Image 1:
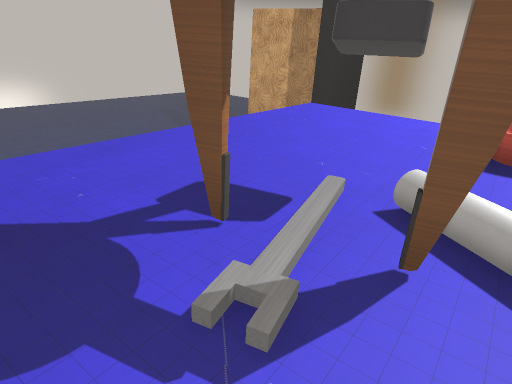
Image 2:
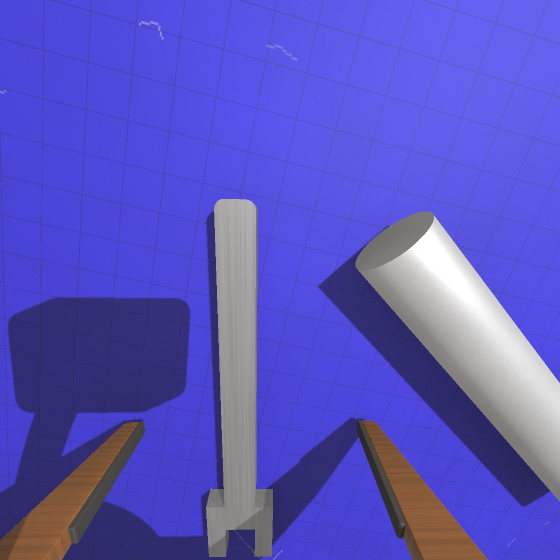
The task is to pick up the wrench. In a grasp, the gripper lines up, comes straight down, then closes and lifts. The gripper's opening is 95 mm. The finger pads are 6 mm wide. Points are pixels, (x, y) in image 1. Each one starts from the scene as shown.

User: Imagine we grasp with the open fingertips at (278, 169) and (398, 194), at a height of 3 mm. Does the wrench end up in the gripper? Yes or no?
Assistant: No

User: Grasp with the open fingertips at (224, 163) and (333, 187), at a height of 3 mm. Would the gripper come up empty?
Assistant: Yes

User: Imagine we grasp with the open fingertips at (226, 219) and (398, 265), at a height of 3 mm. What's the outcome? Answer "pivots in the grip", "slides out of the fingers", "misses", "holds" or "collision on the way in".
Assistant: holds

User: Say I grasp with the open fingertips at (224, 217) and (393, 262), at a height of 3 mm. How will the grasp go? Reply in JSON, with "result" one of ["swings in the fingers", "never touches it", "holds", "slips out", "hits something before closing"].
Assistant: {"result": "holds"}
